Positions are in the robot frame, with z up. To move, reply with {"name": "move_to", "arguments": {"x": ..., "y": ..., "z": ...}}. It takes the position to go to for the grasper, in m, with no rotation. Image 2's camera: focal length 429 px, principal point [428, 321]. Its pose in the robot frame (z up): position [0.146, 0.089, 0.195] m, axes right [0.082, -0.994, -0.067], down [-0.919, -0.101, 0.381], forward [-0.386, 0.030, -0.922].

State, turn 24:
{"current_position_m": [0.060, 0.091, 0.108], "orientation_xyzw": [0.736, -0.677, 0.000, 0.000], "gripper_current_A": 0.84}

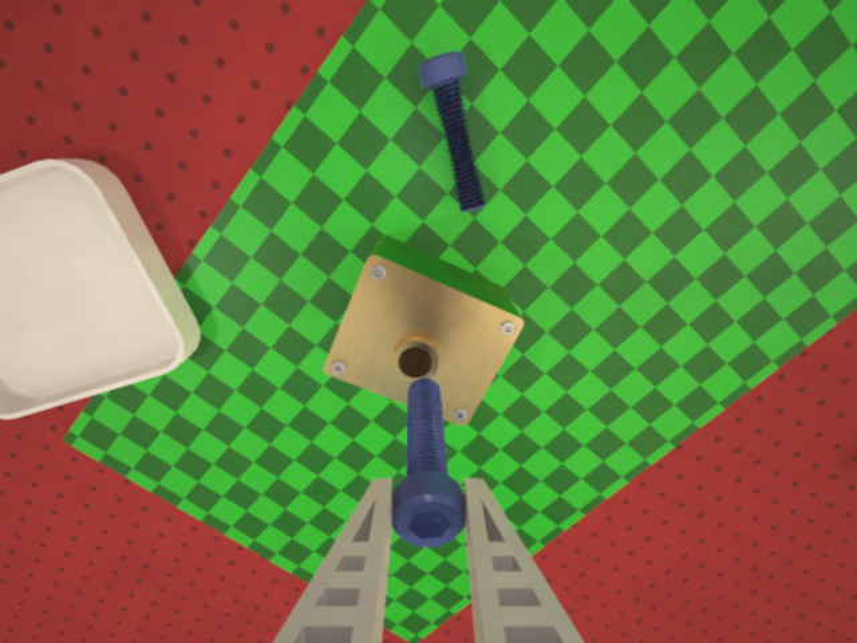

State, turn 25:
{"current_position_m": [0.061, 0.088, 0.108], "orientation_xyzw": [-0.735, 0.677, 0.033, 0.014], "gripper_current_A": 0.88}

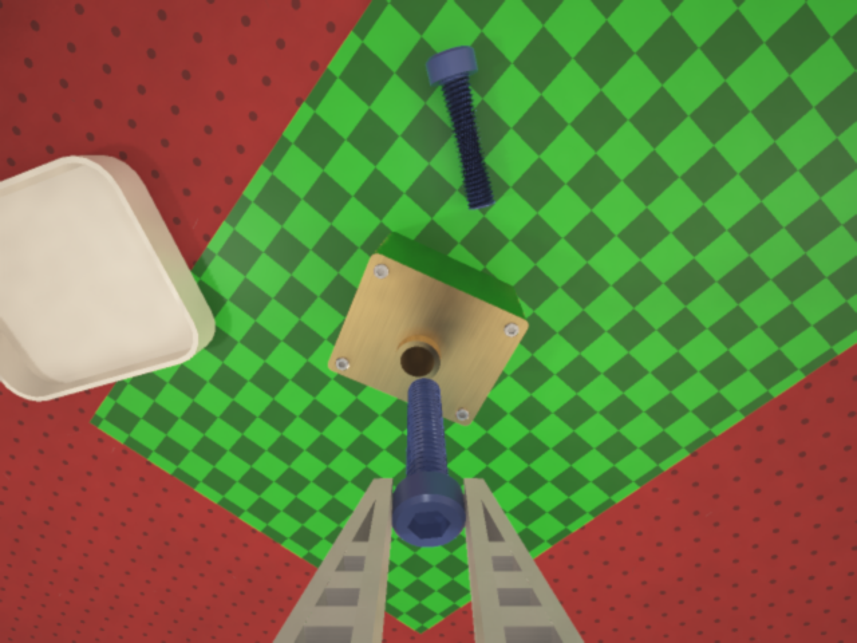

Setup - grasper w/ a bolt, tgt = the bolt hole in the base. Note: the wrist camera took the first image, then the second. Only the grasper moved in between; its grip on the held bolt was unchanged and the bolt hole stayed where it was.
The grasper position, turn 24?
[0.060, 0.091, 0.108]
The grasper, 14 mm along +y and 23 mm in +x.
{"name": "move_to", "arguments": {"x": 0.084, "y": 0.102, "z": 0.108}}
